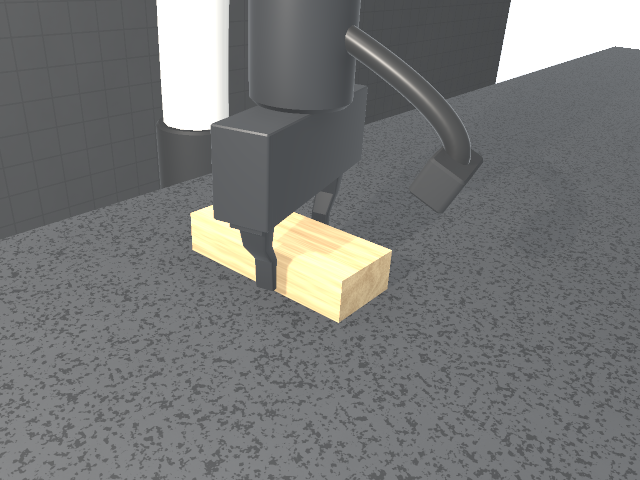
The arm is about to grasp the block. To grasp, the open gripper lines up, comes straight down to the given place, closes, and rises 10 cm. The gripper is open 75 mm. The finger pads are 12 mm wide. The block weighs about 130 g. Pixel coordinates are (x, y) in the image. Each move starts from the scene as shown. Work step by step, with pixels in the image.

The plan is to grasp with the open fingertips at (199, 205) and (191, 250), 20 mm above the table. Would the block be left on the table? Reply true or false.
Way in: clear.
The fingers overlap it by 9 mm from their tips.
They meet a corner or a slope.
That's too steep for friction to hold.
Answer: true

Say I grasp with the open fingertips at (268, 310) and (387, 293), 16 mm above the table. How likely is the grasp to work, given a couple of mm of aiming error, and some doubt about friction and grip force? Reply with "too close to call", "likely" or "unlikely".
Way in: clear.
The fingers overlap it by 14 mm from their tips.
They meet a corner or a slope.
That's too steep for friction to hold.
Answer: unlikely
